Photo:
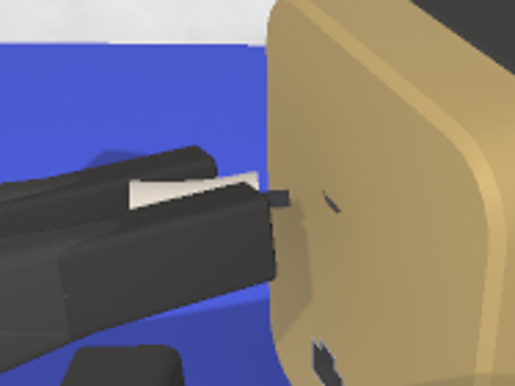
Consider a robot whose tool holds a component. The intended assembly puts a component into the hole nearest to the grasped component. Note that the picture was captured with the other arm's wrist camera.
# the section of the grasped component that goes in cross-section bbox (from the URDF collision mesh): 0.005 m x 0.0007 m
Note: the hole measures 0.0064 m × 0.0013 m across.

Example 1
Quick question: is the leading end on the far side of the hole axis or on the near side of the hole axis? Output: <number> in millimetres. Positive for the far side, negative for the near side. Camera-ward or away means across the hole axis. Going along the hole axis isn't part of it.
7.2
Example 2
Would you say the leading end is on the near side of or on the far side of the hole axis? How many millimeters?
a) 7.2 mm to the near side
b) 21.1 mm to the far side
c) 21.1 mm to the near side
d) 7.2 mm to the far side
d
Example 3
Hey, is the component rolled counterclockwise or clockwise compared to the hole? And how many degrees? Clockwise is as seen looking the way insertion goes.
Can't tell exactly from this view: probably between 25 deg clockwise and 18 deg counterclockwise. A closer look or another angle would help.
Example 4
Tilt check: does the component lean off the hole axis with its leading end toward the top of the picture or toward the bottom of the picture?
Down
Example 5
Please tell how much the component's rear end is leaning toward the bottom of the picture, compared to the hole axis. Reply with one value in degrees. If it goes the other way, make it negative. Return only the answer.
-10
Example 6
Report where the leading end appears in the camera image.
[289, 199]
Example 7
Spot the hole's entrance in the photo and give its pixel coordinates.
[331, 204]
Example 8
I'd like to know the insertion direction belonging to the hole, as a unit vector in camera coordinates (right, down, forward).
[0.86, -0.20, 0.47]
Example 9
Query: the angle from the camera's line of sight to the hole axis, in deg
68 deg
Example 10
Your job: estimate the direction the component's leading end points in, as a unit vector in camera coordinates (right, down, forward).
[0.98, -0.07, 0.20]
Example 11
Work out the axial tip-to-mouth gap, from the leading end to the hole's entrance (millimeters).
4.0 mm
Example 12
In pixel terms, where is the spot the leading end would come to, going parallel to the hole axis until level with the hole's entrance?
[311, 193]
